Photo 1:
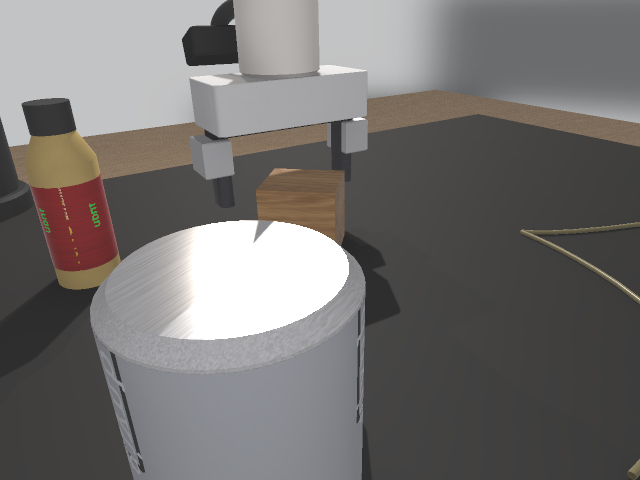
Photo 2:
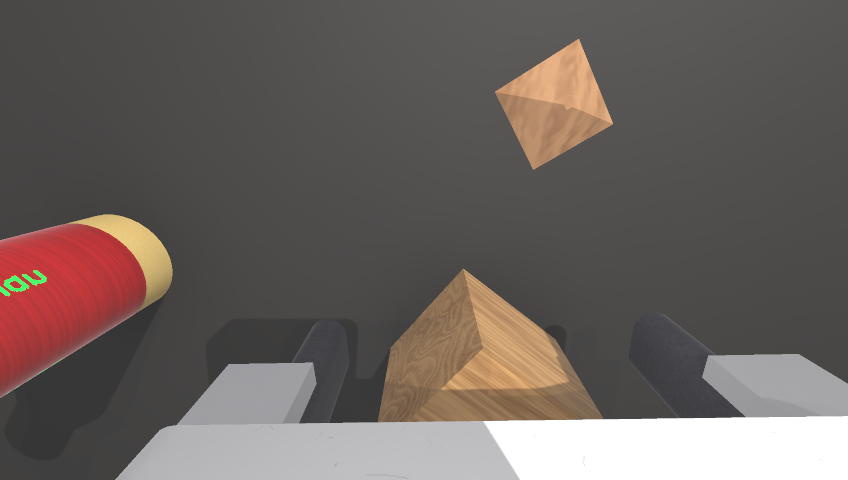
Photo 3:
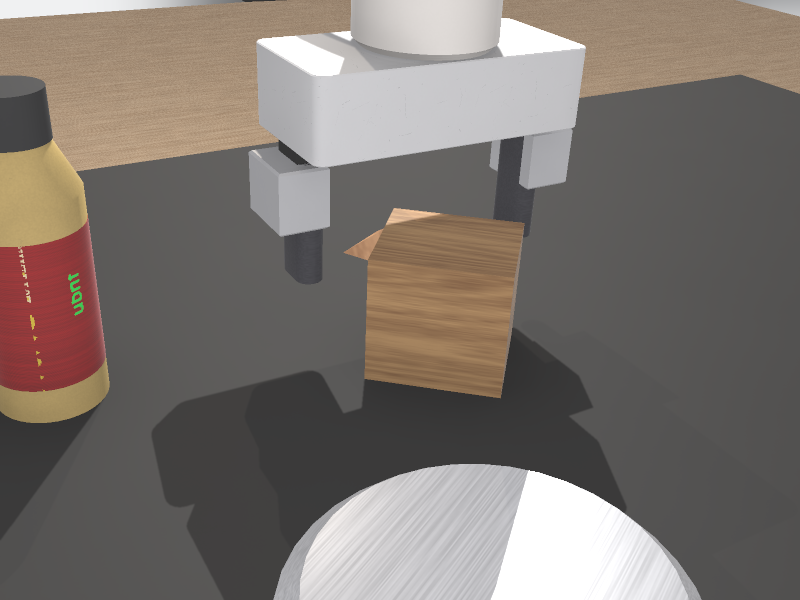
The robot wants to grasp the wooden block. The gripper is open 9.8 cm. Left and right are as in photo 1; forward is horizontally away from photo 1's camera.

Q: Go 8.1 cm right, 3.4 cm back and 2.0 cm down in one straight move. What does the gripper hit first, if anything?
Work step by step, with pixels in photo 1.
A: Path of the gripper's tip: (286, 190) to (386, 226)
Height above the table: 4.1 cm to 2.1 cm
After 2.2 cm, a finger hits the wooden block at (257, 188).
Answer: The wooden block
